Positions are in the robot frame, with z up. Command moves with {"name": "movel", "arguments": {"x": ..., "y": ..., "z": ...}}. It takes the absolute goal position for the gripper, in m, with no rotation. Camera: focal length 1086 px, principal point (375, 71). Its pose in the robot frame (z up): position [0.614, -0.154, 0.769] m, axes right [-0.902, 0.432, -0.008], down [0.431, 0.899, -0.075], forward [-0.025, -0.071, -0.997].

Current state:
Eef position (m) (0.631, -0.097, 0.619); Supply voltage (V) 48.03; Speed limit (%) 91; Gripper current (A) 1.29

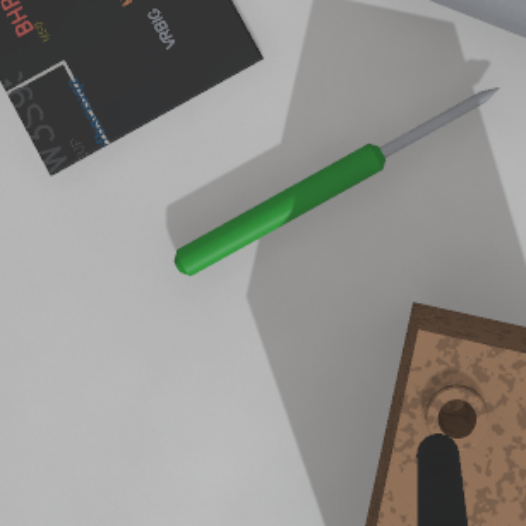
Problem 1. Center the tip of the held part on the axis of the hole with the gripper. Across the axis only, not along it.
{"name": "movel", "arguments": {"x": 0.626, "y": -0.095, "z": 0.619}}
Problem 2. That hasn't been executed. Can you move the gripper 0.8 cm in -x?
{"name": "movel", "arguments": {"x": 0.623, "y": -0.097, "z": 0.619}}
